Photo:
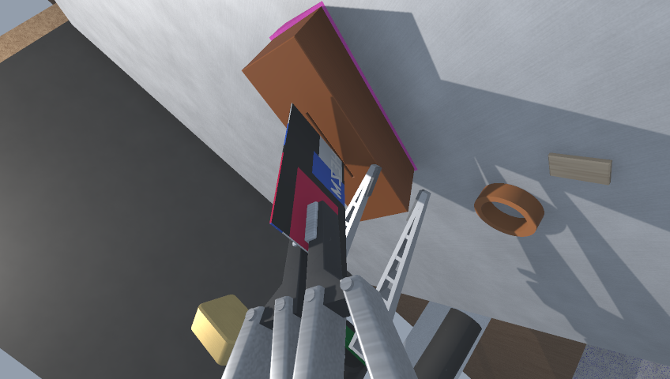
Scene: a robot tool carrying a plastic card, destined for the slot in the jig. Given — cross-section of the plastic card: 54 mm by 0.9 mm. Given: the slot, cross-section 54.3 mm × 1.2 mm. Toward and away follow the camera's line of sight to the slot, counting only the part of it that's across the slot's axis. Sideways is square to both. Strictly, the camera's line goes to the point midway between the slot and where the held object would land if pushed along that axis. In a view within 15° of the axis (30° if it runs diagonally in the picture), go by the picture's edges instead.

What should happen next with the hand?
Tilt the plastic card's rear end 14 degrees left and 6 degrees away from the camera, pivoting on its tip. Shift the plastic card 10 mm right and 8 mm away from the camera. Then slide it straight in.
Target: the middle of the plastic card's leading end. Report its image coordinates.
[319, 135]
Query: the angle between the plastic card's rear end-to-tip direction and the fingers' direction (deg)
0 degrees
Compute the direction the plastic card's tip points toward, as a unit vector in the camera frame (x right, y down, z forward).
[0.00, -0.71, 0.70]
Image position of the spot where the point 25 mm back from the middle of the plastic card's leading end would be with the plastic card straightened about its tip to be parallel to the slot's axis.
[306, 161]
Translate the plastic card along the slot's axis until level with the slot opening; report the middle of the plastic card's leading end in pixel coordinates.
[321, 132]
